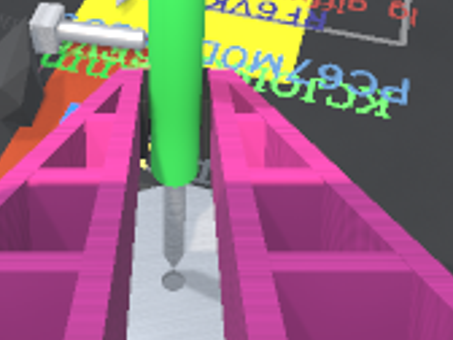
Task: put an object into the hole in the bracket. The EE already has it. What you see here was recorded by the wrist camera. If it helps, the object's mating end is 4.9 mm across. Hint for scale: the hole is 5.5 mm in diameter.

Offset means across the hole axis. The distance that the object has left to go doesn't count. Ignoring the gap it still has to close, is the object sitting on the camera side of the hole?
No

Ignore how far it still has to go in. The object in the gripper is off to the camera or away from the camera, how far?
Away from the camera, 3 mm.

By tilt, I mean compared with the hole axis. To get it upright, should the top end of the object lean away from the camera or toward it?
away
